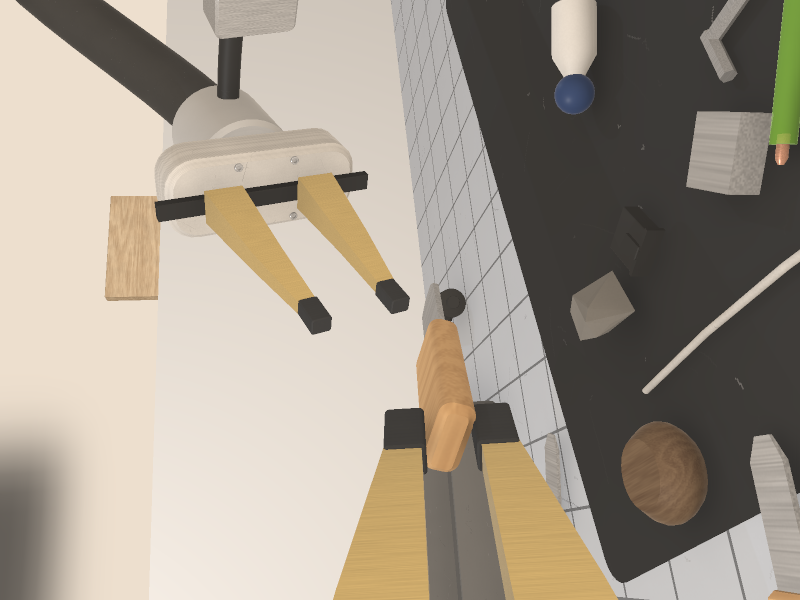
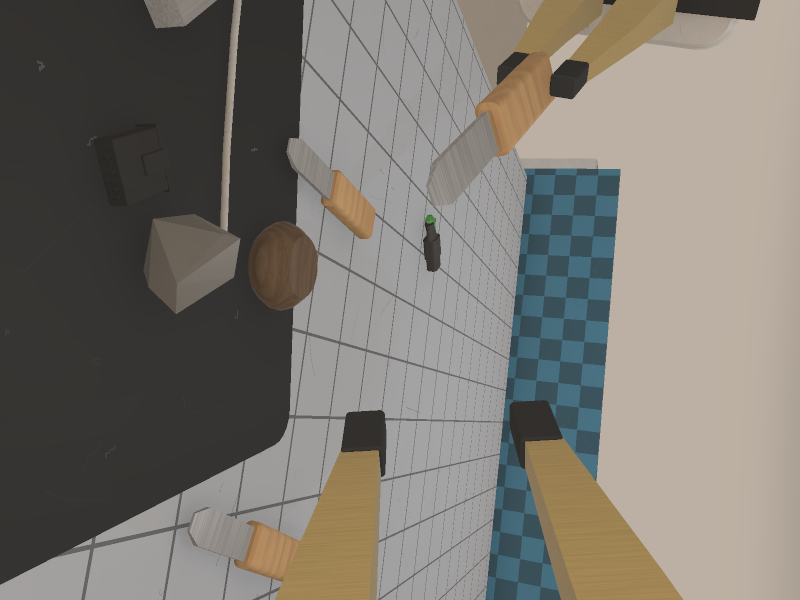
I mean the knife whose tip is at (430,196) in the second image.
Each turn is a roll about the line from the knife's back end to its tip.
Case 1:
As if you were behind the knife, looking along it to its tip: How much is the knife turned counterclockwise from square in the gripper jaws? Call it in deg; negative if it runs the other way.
-20
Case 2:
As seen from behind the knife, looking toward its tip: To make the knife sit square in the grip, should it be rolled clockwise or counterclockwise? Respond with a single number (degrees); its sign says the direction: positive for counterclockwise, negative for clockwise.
20
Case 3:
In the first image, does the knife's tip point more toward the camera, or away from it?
away
